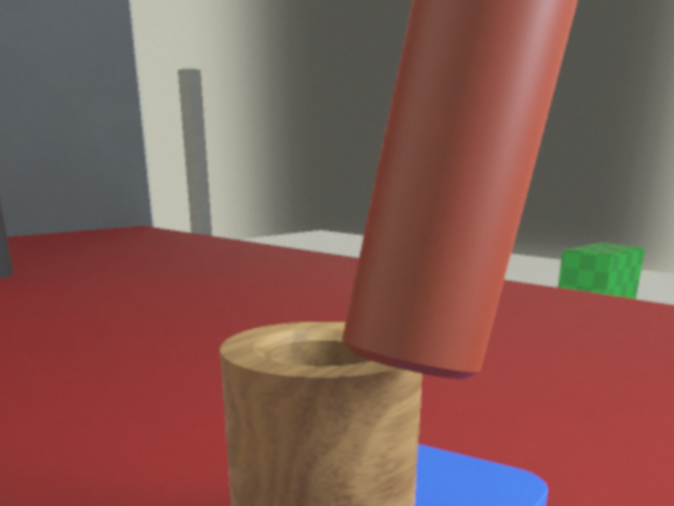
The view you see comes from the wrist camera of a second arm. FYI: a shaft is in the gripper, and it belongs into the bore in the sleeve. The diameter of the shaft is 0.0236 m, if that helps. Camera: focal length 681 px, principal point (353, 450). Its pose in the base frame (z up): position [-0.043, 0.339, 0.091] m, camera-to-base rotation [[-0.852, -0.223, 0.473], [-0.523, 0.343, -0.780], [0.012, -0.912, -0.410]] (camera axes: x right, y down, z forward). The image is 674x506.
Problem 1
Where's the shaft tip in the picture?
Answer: (408, 363)

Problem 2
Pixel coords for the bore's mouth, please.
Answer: (322, 345)

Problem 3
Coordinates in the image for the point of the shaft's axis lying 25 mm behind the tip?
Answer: (444, 209)

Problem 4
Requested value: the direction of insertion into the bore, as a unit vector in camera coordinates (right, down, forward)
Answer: [-0.01, 0.91, 0.41]

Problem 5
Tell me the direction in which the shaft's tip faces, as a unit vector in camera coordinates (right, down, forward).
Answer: [-0.21, 0.95, 0.25]

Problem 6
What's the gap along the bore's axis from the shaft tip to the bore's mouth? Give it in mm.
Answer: 3.6 mm

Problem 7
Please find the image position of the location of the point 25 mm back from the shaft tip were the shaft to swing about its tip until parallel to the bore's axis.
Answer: (415, 205)

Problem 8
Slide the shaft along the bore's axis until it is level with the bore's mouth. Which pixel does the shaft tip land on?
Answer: (407, 384)

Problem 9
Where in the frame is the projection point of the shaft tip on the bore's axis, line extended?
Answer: (322, 328)

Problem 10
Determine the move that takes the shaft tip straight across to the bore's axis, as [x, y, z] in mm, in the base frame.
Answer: [25.5, -12.0, 0.0]

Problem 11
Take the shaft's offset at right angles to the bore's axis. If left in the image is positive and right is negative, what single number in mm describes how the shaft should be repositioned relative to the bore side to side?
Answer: +15.8 mm

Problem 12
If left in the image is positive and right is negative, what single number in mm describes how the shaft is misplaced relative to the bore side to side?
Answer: -15.8 mm

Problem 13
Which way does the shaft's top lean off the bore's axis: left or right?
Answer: Right

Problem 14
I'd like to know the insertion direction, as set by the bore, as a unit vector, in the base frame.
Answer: [0.00, 0.00, -1.00]

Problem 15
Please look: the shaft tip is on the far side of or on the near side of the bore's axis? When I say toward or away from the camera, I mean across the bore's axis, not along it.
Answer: Near side

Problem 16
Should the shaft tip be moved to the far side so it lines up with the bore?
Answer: Yes

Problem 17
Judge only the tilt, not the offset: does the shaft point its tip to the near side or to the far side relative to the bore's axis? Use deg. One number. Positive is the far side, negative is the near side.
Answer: -10

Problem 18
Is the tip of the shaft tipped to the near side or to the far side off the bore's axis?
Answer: Near side
